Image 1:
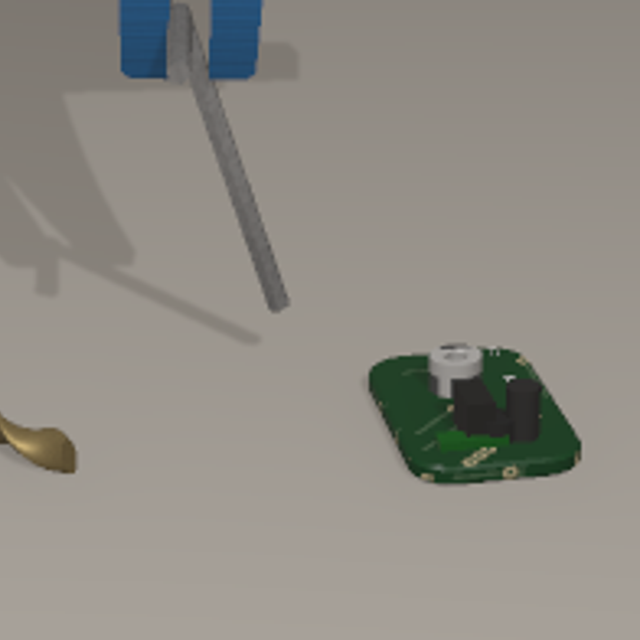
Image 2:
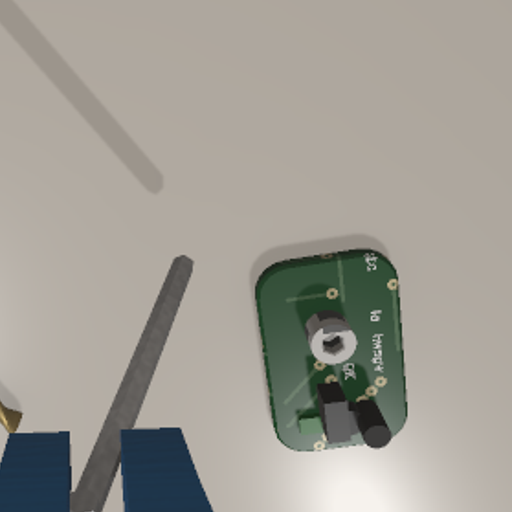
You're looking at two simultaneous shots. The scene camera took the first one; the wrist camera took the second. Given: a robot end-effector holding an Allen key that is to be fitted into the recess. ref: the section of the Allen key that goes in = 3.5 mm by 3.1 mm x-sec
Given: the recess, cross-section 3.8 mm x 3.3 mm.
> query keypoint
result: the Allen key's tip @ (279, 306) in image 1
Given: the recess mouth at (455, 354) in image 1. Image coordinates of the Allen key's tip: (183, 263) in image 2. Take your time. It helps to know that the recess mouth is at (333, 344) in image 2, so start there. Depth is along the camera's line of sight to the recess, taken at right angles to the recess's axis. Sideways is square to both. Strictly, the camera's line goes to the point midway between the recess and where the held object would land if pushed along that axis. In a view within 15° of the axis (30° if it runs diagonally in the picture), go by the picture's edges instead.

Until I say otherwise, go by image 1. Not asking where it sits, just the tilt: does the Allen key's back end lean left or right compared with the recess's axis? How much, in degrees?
14.8 degrees left

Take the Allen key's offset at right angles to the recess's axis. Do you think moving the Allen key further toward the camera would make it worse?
No

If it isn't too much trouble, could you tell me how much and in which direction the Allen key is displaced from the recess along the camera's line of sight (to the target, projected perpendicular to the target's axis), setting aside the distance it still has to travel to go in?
15 mm away from the camera

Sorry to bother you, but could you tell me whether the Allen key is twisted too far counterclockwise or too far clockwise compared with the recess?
Clockwise

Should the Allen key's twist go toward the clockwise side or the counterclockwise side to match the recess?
counterclockwise

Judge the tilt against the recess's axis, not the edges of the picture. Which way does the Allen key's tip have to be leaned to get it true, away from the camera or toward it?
Toward

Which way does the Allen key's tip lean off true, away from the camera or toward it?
Away

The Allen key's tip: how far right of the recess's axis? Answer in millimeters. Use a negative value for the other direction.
-26

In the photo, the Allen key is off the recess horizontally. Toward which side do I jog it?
The right side
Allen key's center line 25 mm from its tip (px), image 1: (232, 169)
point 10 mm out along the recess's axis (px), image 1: (456, 291)
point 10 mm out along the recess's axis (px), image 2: (349, 377)
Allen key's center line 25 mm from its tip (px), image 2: (144, 361)
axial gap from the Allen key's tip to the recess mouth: 2 mm
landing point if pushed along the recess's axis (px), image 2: (183, 258)
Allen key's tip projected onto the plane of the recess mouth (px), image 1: (279, 317)
